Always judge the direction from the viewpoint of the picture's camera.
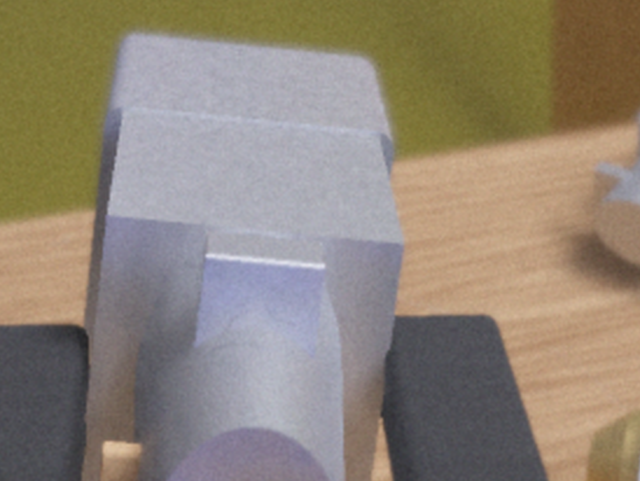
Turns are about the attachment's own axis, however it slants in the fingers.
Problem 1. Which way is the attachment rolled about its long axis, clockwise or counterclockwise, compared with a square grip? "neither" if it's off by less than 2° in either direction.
clockwise
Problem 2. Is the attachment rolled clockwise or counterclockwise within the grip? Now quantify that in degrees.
7° clockwise
